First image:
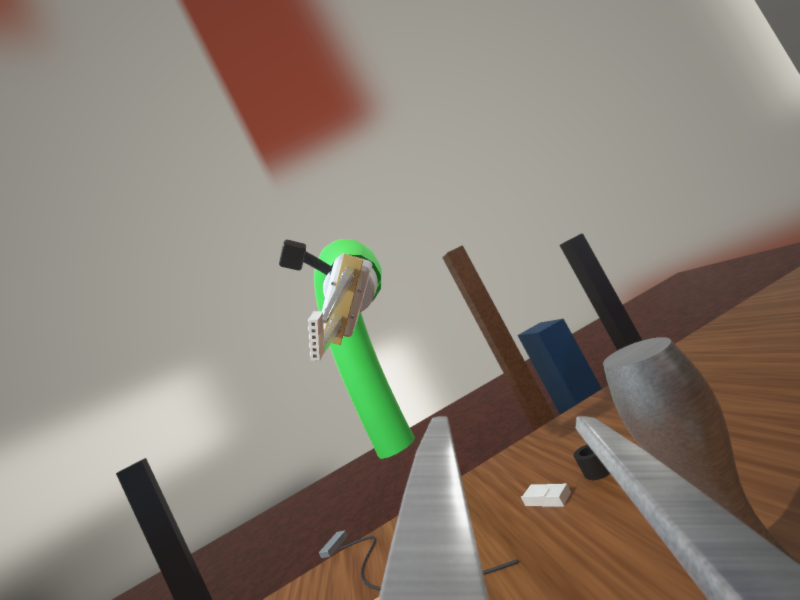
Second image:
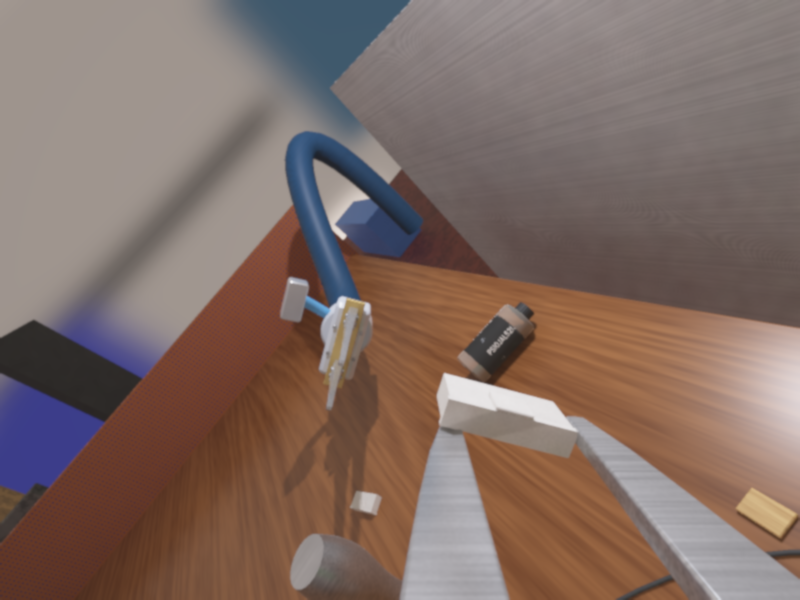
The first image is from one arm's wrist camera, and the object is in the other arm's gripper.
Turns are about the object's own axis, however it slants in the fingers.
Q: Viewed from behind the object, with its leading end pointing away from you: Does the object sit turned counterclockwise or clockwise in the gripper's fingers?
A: clockwise
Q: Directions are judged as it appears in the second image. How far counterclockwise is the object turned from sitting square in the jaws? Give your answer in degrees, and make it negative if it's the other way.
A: -16
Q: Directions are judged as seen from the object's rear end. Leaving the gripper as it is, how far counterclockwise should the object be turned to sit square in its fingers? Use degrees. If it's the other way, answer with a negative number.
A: 16
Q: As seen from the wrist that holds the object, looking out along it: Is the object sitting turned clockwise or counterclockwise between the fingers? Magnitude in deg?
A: 16° clockwise
